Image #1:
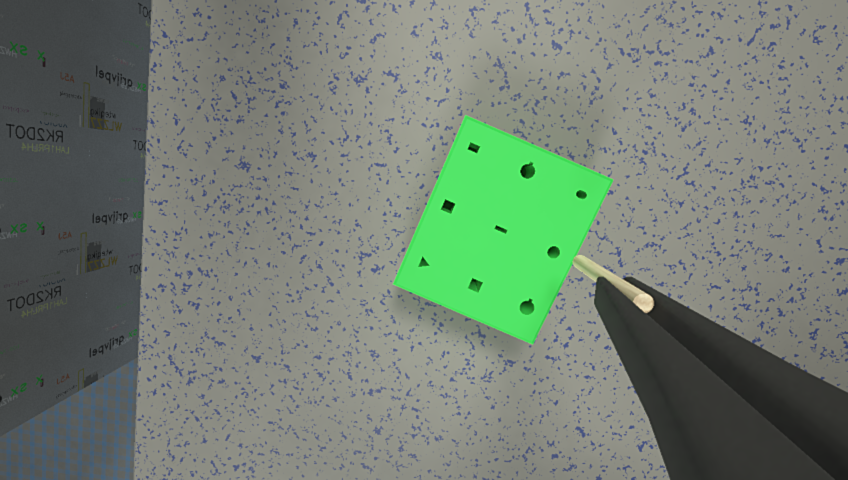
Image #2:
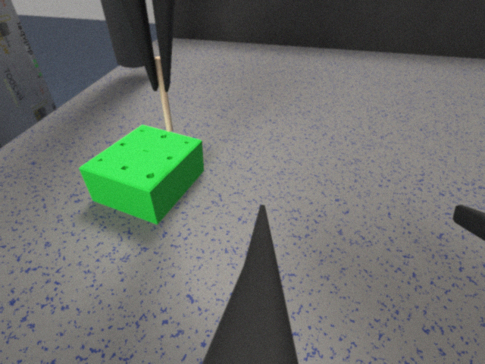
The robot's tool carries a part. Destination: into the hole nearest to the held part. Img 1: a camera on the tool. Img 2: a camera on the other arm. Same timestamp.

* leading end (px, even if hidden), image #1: [579, 261]
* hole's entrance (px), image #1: [553, 252]
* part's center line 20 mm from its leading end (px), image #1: [599, 275]
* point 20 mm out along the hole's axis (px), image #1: [568, 262]
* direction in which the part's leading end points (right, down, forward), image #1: [0.05, -0.15, 0.99]
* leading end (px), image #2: [169, 130]
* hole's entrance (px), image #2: [169, 157]
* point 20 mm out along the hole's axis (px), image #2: [166, 134]
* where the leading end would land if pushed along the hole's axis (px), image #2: [173, 157]
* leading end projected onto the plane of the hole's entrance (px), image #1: [561, 250]
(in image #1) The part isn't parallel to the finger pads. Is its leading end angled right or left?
right
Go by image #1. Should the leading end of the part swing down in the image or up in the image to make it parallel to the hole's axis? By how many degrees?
1° down
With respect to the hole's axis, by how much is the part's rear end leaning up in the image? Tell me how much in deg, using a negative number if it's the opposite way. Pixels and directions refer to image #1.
-1
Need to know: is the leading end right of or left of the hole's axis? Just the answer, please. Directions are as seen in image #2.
right
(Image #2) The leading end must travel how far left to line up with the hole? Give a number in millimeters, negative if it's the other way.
2.9
